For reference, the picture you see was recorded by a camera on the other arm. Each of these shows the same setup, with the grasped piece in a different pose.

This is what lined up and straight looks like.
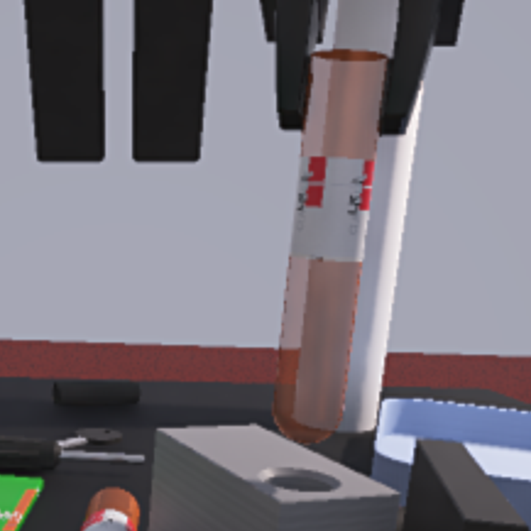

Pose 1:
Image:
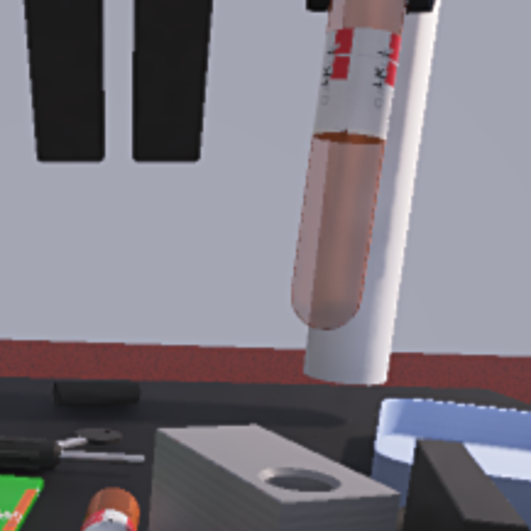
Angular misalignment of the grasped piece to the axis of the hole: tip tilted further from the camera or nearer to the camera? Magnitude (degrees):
nearer, 4°
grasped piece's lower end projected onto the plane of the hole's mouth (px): [303, 476]

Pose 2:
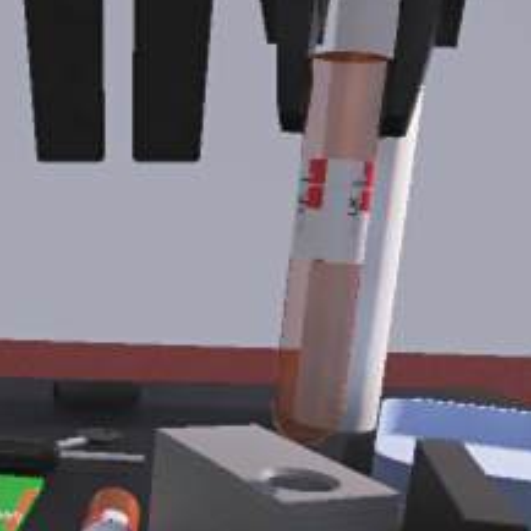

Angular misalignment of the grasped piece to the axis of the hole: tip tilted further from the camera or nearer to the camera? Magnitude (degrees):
0°
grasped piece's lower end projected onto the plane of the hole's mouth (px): [299, 479]

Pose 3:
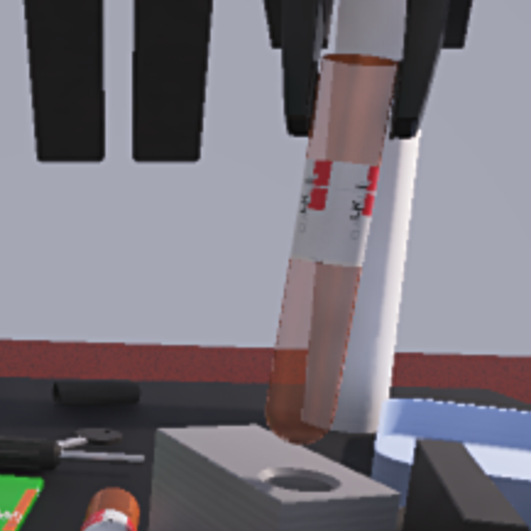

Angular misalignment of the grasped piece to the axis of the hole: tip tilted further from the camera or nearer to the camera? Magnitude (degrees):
0°
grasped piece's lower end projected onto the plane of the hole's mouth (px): [290, 477]

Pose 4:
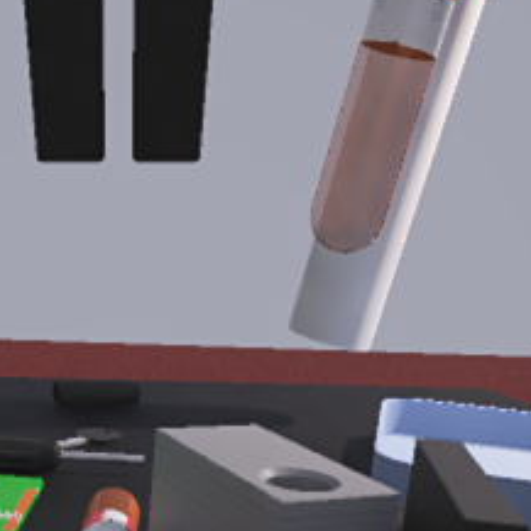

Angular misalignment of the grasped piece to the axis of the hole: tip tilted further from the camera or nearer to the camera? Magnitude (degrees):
further, 1°
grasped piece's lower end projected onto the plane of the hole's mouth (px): [308, 481]

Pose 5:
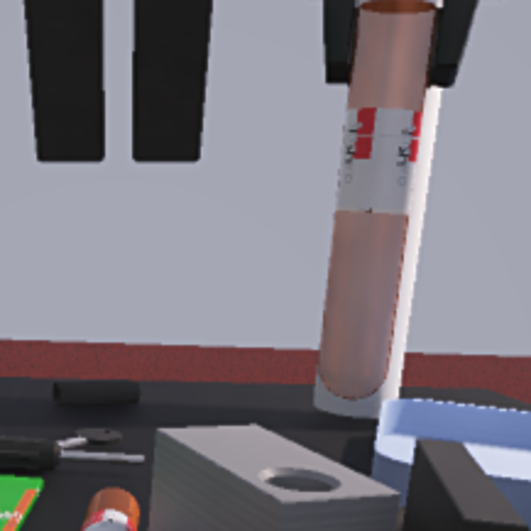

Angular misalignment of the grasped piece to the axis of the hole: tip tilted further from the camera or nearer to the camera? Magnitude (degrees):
0°
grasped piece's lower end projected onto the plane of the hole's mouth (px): [338, 479]

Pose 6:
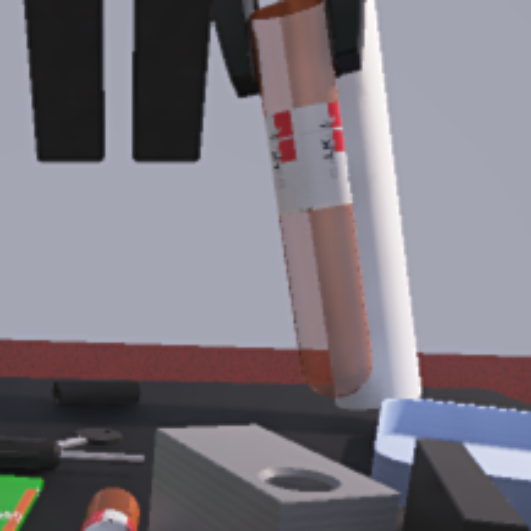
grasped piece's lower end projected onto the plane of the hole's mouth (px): [329, 482]

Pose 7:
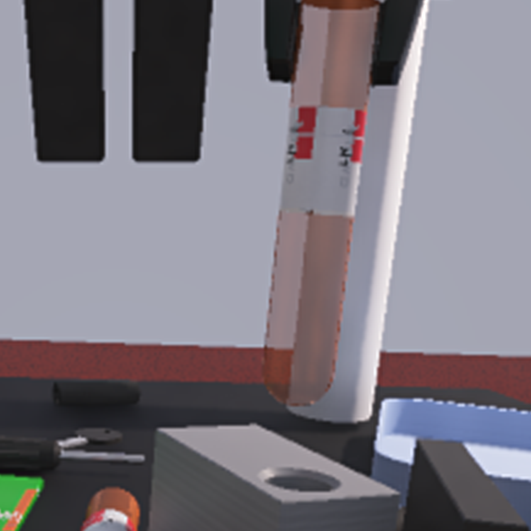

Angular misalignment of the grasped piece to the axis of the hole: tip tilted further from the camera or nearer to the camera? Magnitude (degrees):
0°
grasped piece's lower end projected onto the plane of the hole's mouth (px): [285, 483]
